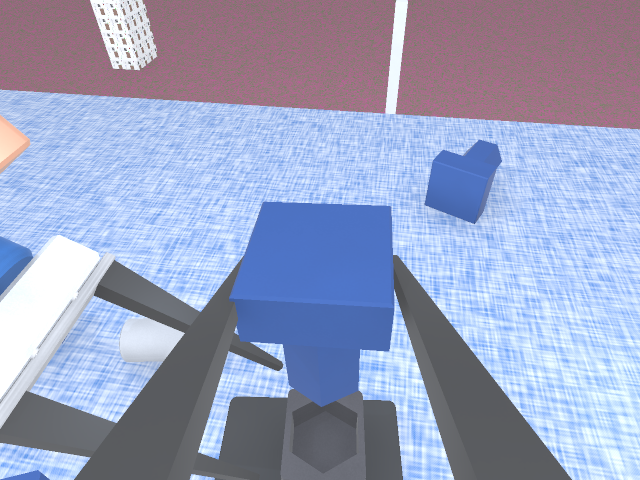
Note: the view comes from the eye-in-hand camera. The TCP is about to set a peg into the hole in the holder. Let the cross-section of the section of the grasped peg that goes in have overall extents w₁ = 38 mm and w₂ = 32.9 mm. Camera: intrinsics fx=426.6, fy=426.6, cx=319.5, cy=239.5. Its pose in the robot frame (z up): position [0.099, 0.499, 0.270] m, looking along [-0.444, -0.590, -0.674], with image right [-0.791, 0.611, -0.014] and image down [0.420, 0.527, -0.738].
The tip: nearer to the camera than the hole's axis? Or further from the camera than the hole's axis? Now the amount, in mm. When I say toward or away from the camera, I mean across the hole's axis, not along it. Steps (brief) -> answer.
Tip at (325, 370), hole at (324, 431)
Gap along the axis ≈ 44.9 mm
Pushed straight in, it lands at (325, 412)
Its miss has a component of 18.7 px further from the camera
Scale that way ≈ 1.79 px/mm
Offset = 18.7 / 1.79 = 10.4 mm
Final answer: 10.4 mm further
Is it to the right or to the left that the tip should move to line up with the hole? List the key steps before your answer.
Tip at (325, 370), hole at (324, 431)
Gap along the axis ≈ 44.9 mm
Pushed straight in, it lands at (325, 412)
Its miss has a component of 1.8 px to the right
Scale that way ≈ 1.81 px/mm
Offset = 1.8 / 1.81 = 1.0 mm
Final answer: left
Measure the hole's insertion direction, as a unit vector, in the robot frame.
[0.00, 0.00, -1.00]
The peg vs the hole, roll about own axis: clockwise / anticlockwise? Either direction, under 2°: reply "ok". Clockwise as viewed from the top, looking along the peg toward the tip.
clockwise
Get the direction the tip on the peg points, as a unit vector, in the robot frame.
[0.00, 0.03, -1.00]
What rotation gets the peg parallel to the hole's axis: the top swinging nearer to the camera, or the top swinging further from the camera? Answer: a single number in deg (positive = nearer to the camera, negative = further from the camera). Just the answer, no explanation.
1
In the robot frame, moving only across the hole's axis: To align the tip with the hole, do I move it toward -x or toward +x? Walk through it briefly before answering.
Move to the right ≈ -1.0 mm, along [-0.79, 0.61, 0.00]
Move further from the camera ≈ -10.4 mm, along [-0.61, -0.79, 0.00]
x: -1.0 × -0.79 + -10.4 × -0.61 = 7.1 mm
Final answer: +x
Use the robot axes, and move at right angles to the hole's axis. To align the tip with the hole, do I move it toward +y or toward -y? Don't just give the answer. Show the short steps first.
Move to the right ≈ -1.0 mm, along [-0.79, 0.61, 0.00]
Move further from the camera ≈ -10.4 mm, along [-0.61, -0.79, 0.00]
y: -1.0 × 0.61 + -10.4 × -0.79 = 7.6 mm
Final answer: +y
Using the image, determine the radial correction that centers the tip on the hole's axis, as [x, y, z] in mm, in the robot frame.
[7.1, 7.7, 0.0]
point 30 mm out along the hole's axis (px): (323, 405)
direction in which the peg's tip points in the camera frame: [0.04, 0.75, 0.66]
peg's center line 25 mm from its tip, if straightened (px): (325, 340)
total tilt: 2°
